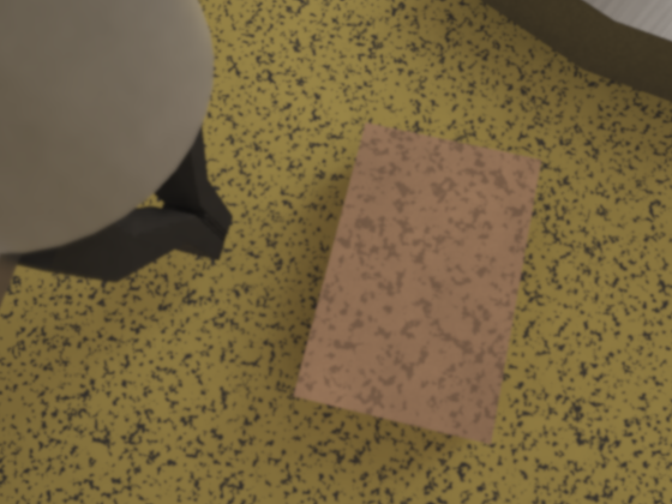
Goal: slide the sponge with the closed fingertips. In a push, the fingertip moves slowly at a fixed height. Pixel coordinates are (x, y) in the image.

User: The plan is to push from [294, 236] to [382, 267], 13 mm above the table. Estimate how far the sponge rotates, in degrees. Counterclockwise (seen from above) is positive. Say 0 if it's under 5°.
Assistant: 0
